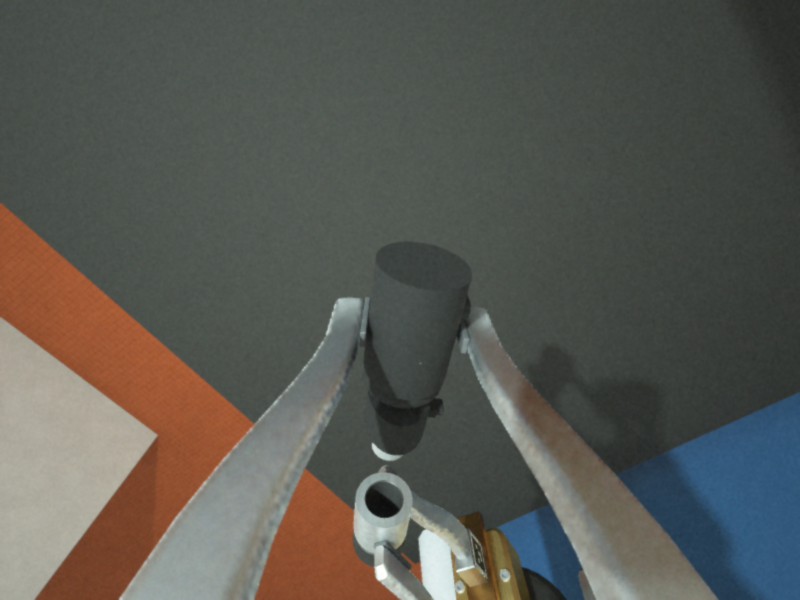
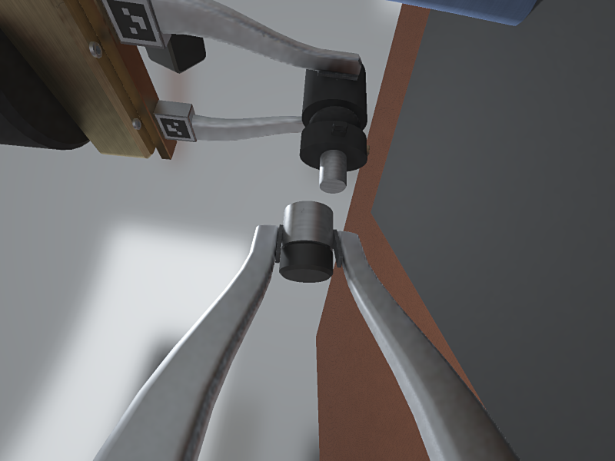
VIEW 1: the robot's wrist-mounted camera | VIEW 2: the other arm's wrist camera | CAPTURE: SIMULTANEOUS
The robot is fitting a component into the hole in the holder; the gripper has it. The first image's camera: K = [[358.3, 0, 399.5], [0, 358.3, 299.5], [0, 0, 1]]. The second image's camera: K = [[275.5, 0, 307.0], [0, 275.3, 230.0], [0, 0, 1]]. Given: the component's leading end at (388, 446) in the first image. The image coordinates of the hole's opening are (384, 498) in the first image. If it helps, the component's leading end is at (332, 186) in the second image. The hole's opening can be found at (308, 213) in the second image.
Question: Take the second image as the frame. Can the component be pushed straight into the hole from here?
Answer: Not yet. Tilt the component's back end 2 deg away from the viewer, pivoting on its tip. Move the component 9 mm to the left and 1 mm toward the viewer. Then push it straight in.
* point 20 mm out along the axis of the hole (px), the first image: (390, 456)
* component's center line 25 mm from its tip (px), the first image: (399, 387)
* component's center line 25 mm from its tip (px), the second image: (333, 137)
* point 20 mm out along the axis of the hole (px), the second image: (310, 170)
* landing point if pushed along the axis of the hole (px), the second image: (332, 215)
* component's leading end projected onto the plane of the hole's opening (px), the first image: (385, 472)
